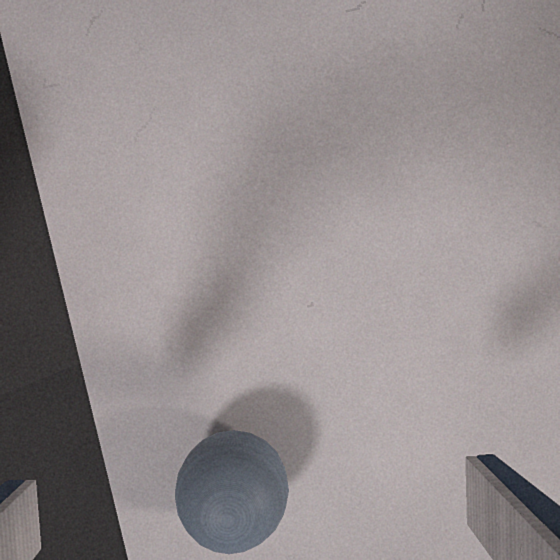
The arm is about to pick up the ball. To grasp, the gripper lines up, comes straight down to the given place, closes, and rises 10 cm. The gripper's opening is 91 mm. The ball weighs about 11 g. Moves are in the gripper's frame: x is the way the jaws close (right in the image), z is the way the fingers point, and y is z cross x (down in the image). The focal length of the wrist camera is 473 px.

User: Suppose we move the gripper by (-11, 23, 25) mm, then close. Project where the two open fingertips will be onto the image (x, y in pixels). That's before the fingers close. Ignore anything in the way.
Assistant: (52, 546) and (390, 526)

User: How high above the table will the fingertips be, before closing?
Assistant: 28 mm

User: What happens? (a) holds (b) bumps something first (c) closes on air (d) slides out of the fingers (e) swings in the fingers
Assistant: d

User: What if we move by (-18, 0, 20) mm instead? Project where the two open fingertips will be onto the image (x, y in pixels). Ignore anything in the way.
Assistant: (4, 475) and (362, 455)

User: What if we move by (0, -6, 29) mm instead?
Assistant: (90, 433) and (421, 415)

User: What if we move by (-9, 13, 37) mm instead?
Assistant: (72, 487) and (383, 470)

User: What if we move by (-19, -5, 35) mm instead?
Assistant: (28, 433) and (347, 416)

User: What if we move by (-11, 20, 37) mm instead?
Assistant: (67, 512) and (376, 495)
